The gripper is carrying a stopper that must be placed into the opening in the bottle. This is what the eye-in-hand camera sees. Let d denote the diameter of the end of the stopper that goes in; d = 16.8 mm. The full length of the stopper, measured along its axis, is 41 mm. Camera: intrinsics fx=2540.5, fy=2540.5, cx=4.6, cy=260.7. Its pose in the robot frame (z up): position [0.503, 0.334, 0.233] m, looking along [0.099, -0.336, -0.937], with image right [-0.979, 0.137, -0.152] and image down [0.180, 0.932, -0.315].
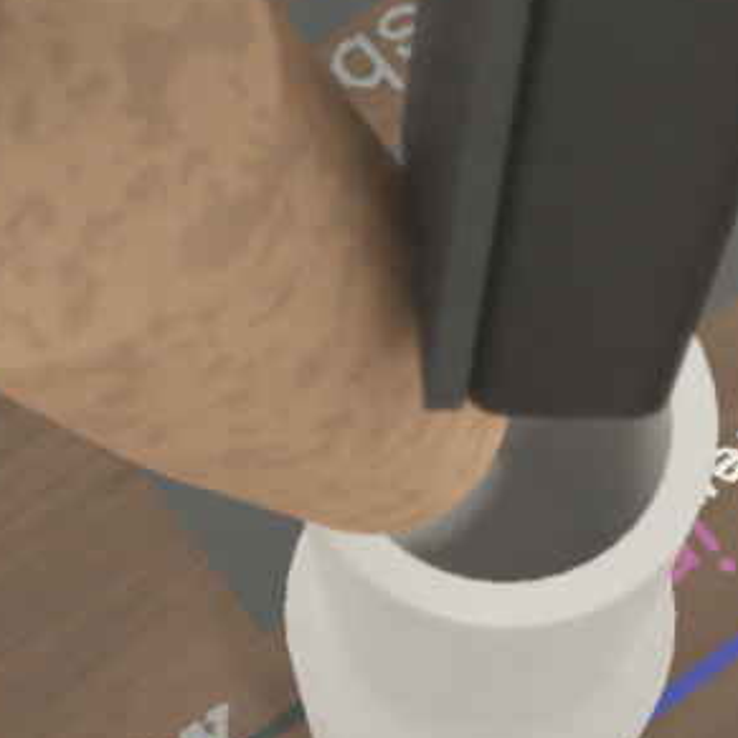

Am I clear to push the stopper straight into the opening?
No. Tilt the stopper's top 16° to the right, pivoting on its leading end. Shift the stopper 6.3 mm to the right and 1.3 mm toward the top of the picture. Then slide it straight in.
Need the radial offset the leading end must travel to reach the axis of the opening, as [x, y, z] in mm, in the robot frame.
[-6.4, -0.4, 0.0]
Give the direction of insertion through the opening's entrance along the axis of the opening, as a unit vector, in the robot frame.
[0.00, 0.00, -1.00]
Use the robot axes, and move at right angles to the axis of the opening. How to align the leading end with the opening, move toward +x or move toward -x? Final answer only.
-x
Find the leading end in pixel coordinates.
(376,402)
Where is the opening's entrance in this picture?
(501,417)
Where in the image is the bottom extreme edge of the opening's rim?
(511,583)
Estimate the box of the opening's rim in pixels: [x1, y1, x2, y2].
[332, 259, 672, 583]
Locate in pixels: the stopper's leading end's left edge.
(249,417)
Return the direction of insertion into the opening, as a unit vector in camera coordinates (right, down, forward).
[0.15, 0.31, 0.94]
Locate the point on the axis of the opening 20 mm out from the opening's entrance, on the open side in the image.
(515,300)
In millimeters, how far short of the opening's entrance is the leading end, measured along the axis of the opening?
Hard to tell from nearly end-on: roughly 0 to 12 mm. A side view would help.
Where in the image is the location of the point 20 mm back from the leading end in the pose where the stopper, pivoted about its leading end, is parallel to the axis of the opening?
(368,274)
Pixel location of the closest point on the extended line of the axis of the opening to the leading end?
(506,371)
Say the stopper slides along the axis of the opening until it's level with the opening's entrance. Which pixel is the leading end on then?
(378,446)
